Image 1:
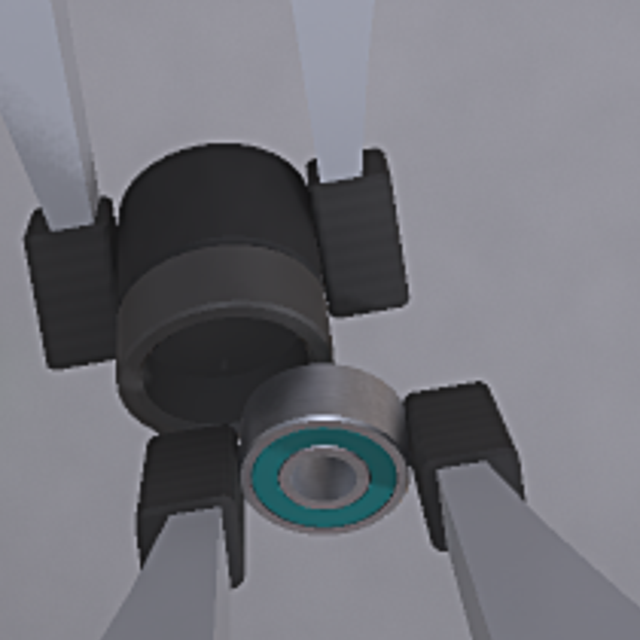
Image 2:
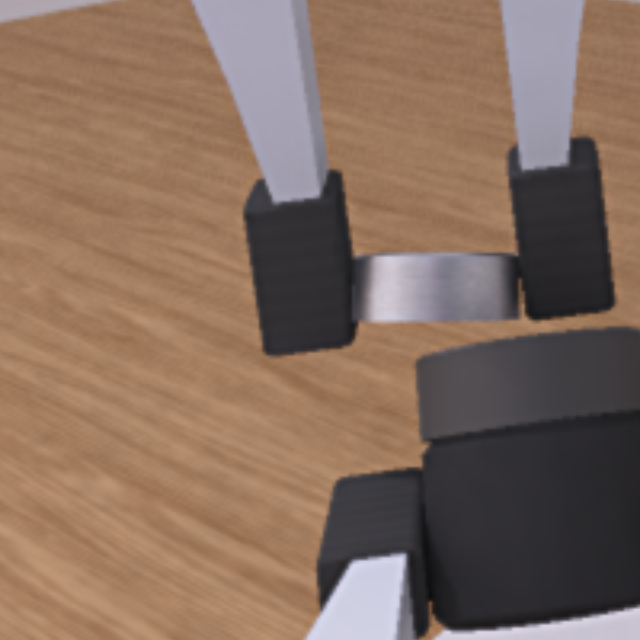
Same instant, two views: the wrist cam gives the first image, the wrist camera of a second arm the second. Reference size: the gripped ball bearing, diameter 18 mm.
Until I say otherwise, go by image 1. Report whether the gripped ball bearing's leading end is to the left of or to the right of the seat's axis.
right
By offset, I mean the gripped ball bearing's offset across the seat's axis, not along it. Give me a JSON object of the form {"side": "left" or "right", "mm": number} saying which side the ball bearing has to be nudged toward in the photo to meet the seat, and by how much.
{"side": "left", "mm": 10}
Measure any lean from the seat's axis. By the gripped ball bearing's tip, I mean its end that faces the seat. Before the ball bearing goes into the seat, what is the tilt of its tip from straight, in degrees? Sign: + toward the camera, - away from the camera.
-6°
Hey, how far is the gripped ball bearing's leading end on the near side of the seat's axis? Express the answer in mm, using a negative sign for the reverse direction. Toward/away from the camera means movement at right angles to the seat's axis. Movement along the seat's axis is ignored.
-4
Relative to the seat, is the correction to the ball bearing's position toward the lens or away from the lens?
Toward the lens
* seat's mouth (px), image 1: x=226, y=377
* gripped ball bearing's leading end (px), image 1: x=324, y=423
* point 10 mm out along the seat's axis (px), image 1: x=232, y=464
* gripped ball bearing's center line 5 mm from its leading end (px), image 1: x=324, y=464
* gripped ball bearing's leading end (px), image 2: x=436, y=320
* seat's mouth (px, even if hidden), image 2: x=529, y=345
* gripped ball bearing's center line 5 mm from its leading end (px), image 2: x=437, y=271
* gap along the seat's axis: 4 mm
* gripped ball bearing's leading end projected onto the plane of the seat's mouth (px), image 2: x=439, y=361
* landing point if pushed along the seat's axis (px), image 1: x=319, y=390
